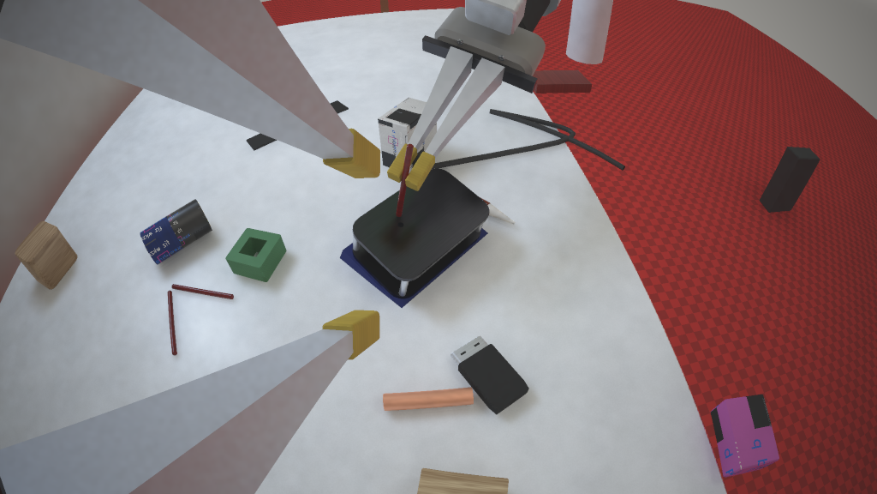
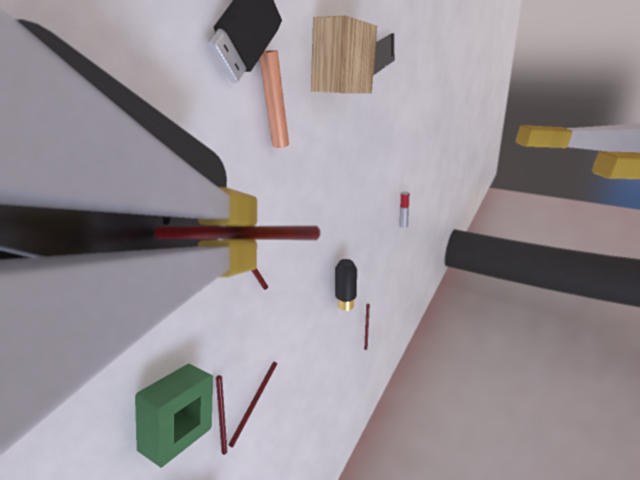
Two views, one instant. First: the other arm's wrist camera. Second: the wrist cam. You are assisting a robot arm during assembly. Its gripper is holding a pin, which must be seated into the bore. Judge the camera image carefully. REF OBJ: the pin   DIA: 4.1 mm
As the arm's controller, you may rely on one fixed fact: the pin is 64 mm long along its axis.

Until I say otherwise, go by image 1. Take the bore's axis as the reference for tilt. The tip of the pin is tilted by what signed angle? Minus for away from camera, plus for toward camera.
+5°

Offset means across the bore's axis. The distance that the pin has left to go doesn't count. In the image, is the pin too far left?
Yes

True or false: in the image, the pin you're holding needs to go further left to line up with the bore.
False

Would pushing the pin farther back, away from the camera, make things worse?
Yes
